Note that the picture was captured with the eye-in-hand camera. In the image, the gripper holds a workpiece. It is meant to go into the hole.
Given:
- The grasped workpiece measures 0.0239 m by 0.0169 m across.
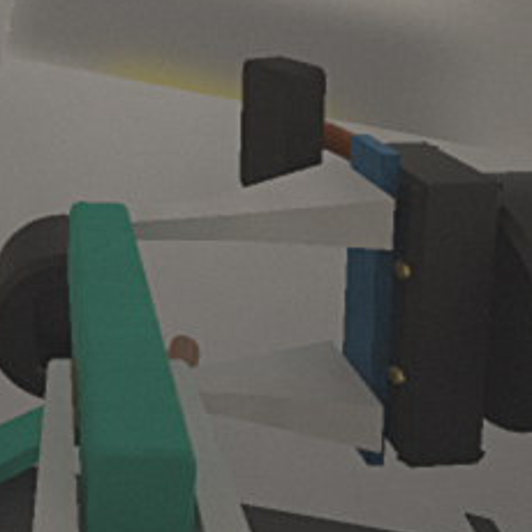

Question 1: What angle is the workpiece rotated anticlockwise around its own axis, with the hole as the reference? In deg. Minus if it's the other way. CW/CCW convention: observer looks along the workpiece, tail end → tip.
-2
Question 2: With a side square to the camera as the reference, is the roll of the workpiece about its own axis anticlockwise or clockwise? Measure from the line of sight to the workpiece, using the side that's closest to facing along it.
clockwise
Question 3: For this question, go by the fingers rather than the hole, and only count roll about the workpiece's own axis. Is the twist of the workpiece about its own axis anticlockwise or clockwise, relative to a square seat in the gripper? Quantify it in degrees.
2° clockwise
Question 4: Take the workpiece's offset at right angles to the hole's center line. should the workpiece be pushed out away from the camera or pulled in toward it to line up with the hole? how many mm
pushed out away from the camera, 28.9 mm
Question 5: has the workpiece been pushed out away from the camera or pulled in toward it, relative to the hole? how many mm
pulled in toward the camera, 28.9 mm
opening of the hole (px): (69, 334)
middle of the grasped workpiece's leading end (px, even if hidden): (97, 239)
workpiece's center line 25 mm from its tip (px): (105, 290)
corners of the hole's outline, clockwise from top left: (36, 293), (101, 293), (101, 374), (38, 374)
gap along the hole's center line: 0.2 mm
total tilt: 0°
